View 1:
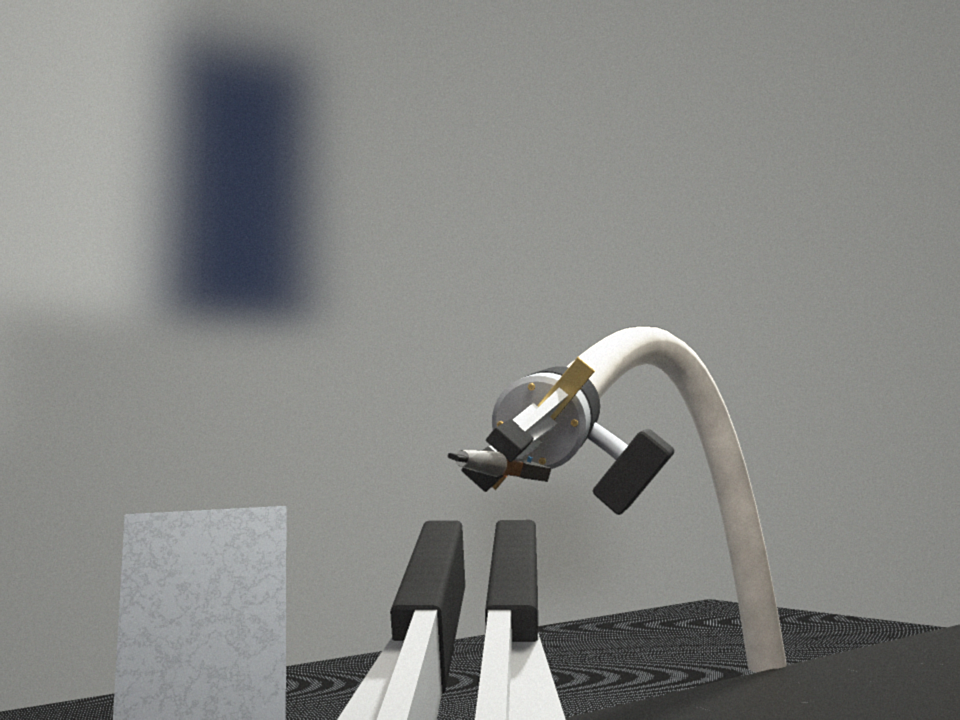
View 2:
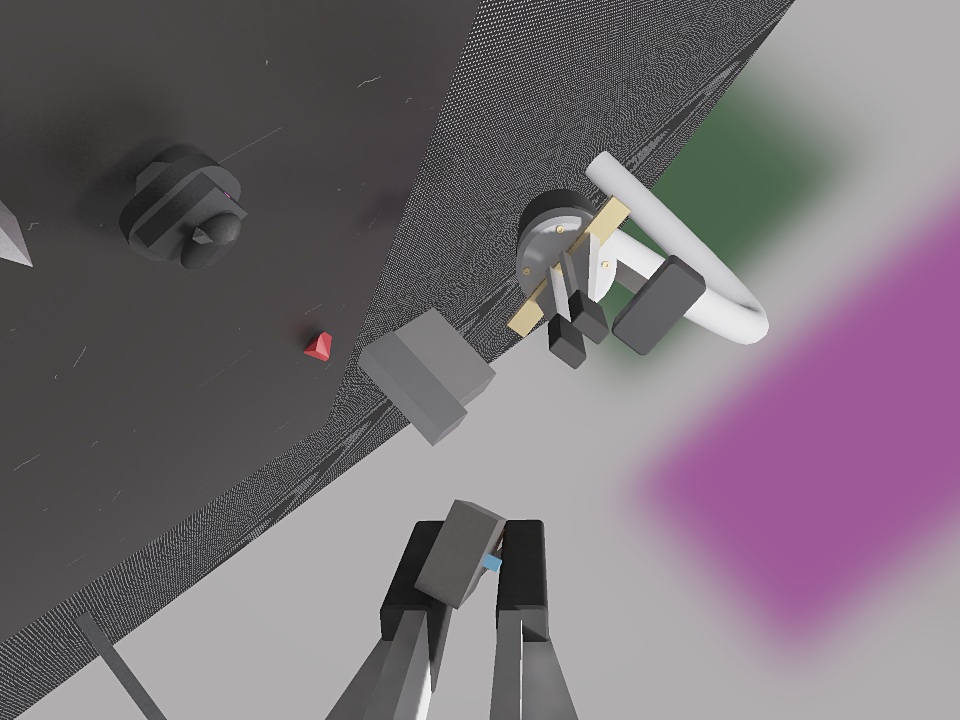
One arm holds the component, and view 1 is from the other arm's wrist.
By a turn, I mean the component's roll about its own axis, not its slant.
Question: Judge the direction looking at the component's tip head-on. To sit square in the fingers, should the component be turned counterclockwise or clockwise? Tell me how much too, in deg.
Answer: 26 degrees clockwise

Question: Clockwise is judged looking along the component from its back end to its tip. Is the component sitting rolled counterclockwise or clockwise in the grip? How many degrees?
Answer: 26 degrees clockwise

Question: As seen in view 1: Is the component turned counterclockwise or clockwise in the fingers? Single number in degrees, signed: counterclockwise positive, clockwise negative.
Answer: 26
